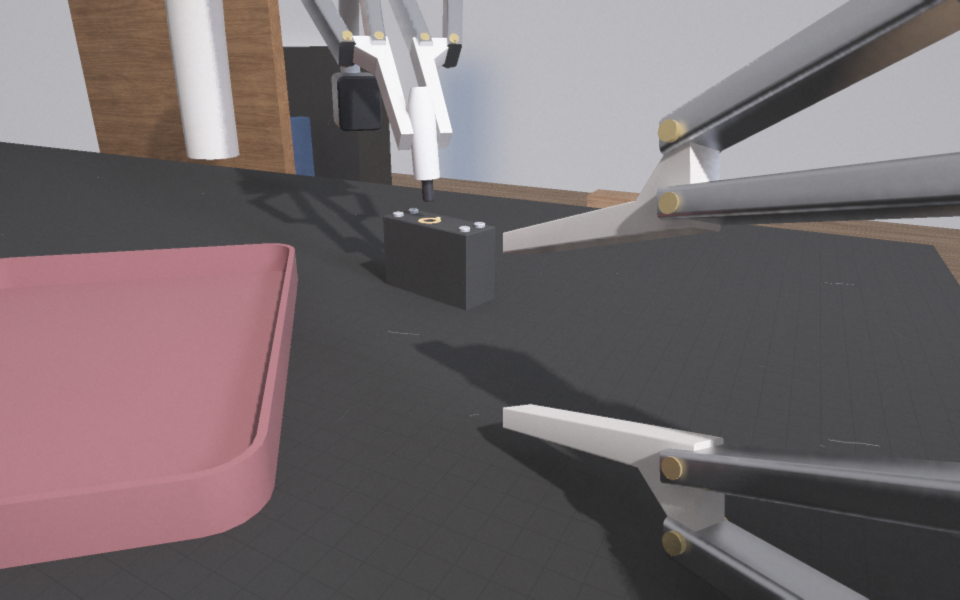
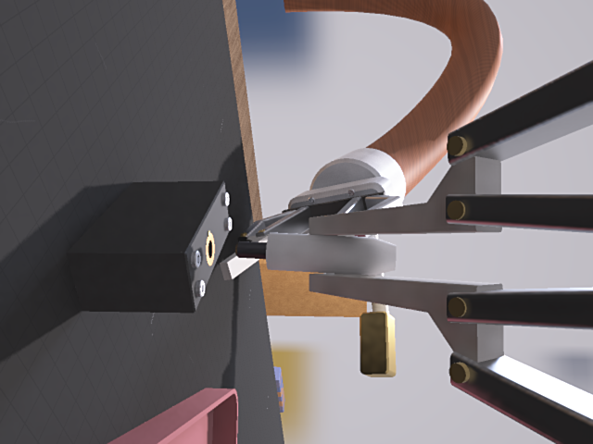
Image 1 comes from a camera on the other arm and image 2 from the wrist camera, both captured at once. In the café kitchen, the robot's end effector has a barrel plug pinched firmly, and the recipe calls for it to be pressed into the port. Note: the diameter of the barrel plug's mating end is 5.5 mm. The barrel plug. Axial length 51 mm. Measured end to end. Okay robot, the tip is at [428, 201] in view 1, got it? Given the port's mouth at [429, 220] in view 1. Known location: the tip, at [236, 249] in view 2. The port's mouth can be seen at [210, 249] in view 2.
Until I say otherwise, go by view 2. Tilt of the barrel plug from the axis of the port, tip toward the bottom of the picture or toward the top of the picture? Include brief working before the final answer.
Tip at [236, 249]
50 mm back along its center line: [391, 257]
If it were straight, that would be at [391, 249]
The difference has a component of 7.8 px toward the bottom of the picture
At about 3.16 px/mm, that's 7.8 / 3.16 = 2.5 mm
Its tail end leans asin(2.5 / 50) = 3° that way, so its tip points toward the top of the picture
Answer: Up
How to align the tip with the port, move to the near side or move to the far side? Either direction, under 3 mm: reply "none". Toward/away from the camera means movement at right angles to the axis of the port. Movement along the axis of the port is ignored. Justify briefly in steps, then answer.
View 2: tip at [236, 249], port at [210, 249]
View 1: tip at [428, 201], port at [429, 220]
Let g be the gap along the axis, d the offset away from view 2's camera, and s the offset downward in view 2
s ≈ 0.0 mm
In view 2 it looks 8.6 mm out along the axis: 0.97 g + 0.25 d = 8.6
In view 1 it looks 9.1 mm out along the axis: 0.97 g - 0.22 d - 0.06 s = 9.1
Solving: g = 9.1 mm, d = -1.1 mm
Answer: none
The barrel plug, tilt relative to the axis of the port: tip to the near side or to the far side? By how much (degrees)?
Far side, 3°
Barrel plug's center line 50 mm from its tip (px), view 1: [419, 89]
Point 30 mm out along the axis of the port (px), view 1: [428, 156]
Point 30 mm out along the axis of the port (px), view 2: [300, 249]
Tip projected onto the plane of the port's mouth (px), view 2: [209, 249]
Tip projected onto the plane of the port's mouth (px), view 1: [429, 220]
